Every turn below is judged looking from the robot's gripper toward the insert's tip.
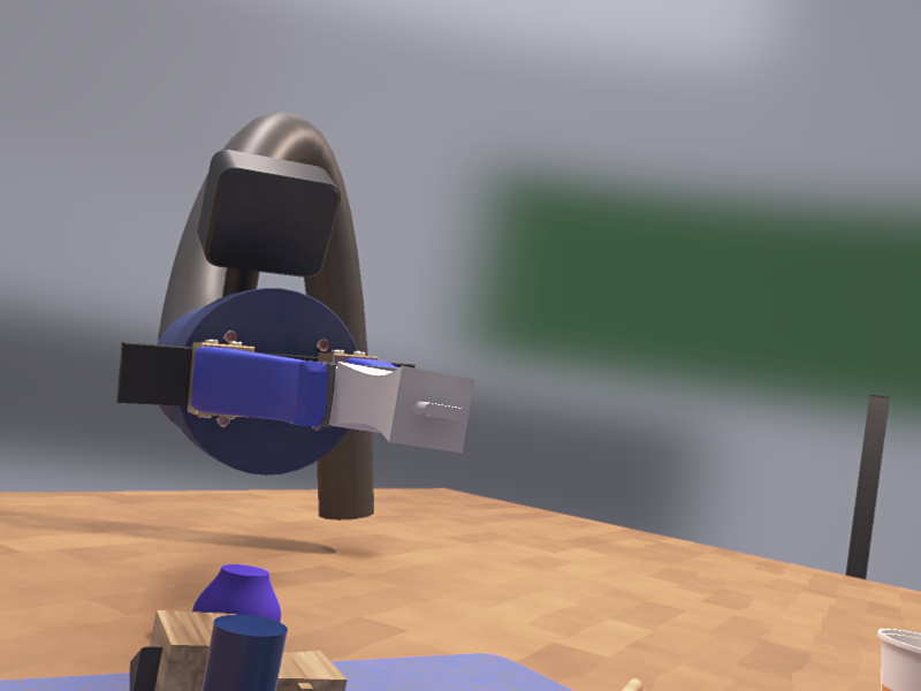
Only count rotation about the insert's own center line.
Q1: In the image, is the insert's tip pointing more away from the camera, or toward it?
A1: Toward
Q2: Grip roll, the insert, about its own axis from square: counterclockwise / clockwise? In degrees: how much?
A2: 6° counterclockwise
